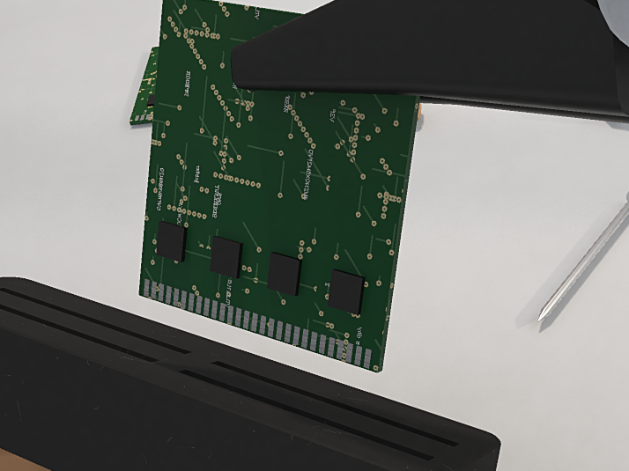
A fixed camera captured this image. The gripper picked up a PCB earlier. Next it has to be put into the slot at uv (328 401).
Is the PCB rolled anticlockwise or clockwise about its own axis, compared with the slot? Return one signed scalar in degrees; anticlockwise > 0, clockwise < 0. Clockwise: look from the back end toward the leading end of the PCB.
-1

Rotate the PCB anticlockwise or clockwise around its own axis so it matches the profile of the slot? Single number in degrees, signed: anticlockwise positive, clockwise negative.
+1

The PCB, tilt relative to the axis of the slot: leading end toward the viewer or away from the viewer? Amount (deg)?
Away, 3 degrees

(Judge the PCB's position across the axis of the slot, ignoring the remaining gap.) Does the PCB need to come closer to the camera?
No.

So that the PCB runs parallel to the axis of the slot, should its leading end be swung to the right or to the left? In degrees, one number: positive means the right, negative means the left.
-2

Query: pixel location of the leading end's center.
(252, 331)

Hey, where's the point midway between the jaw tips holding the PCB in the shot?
(254, 73)

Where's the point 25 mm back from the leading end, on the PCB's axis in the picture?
(266, 206)

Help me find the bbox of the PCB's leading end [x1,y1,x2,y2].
[141, 295, 378, 372]

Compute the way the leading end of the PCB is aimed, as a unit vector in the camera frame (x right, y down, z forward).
[-0.14, 0.96, 0.22]

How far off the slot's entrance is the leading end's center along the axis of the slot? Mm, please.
14.3 mm

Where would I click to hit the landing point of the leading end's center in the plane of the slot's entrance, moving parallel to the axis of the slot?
(242, 400)

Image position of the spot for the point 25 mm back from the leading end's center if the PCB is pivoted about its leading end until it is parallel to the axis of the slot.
(271, 206)

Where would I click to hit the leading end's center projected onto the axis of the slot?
(338, 334)
